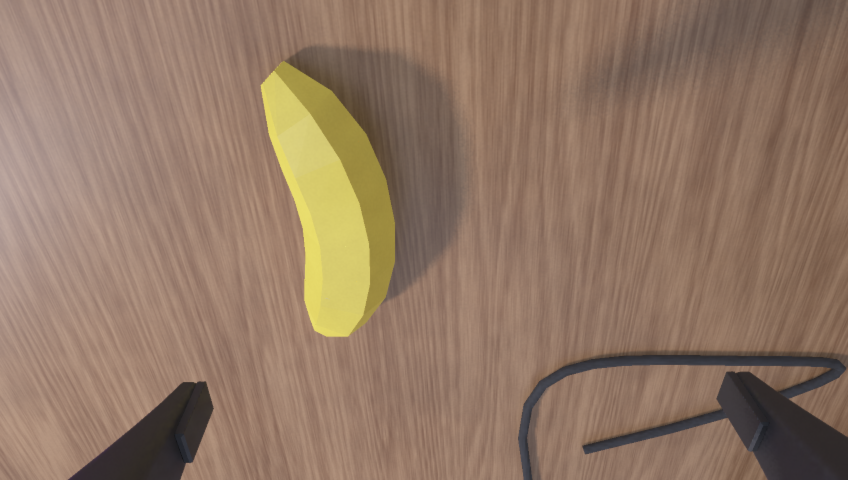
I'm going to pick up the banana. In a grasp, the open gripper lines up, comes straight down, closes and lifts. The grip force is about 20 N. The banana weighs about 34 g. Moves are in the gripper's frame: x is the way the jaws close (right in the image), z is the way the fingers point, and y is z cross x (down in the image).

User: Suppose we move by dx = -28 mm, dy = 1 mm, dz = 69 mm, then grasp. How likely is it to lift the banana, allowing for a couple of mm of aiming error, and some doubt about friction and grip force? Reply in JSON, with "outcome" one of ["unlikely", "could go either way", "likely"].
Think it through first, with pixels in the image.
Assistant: Open fingertips: [189, 235] and [530, 229]
Their height above the table: 6 mm
Way in: clear.
The fingers overlap it by 19 mm from their tips.
Width at the pads: 27 mm
Once gripped, the pads press on it head-on.
Weight: about 34 g
Center of mass: [337, 224], 8 mm horizontally from the middle of where it's gripped
The pads can hold that.
Answer: {"outcome": "likely"}

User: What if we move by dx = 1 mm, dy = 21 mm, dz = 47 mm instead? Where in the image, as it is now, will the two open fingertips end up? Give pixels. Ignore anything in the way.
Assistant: [274, 325] and [631, 319]
